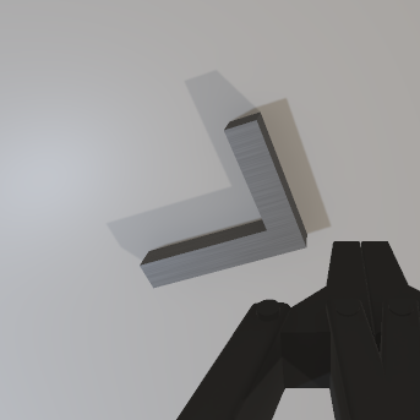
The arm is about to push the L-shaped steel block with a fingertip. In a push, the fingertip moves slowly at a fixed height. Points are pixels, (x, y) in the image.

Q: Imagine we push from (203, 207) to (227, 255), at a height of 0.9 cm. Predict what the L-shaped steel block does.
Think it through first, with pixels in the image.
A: In the image, it goes mostly down.
The center of mass is at (238, 221).
The push's line passes left of the center of mass.
Pushing down, left of the center of mass, turns it counterclockwise.
Answer: It slides, and turns counterclockwise by about 10° (seen from above).
